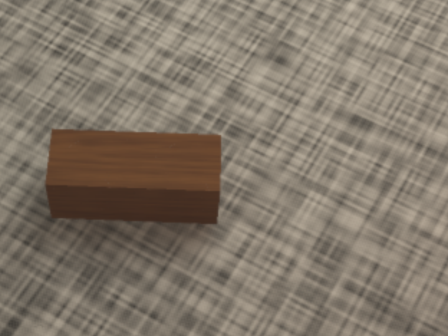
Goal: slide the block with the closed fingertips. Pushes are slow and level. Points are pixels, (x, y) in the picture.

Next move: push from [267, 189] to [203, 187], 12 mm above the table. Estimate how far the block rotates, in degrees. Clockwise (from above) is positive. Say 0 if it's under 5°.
0
